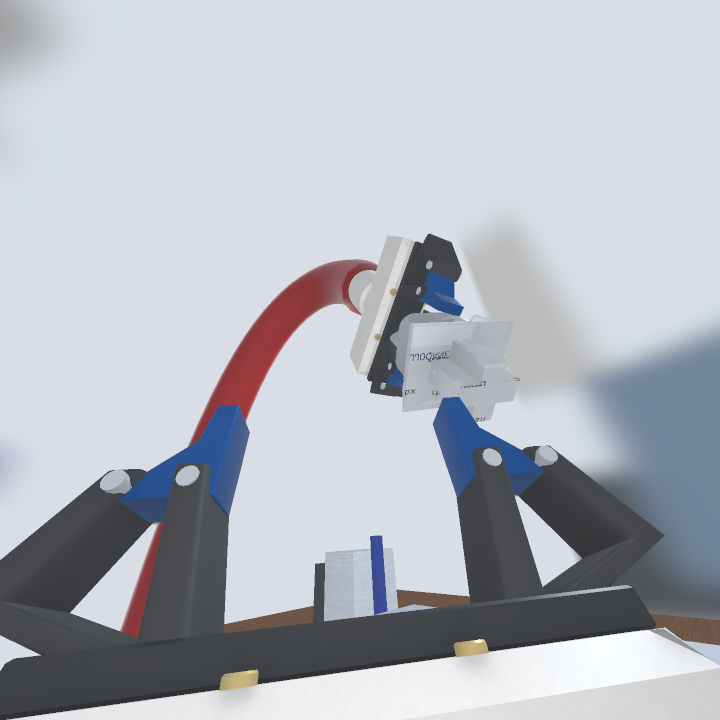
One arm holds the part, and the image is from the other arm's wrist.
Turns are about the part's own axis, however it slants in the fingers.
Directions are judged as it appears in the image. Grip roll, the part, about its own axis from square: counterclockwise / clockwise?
Counterclockwise
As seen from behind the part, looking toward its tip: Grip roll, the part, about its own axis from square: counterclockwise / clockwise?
Clockwise
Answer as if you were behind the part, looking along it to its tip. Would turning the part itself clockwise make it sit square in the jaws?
No
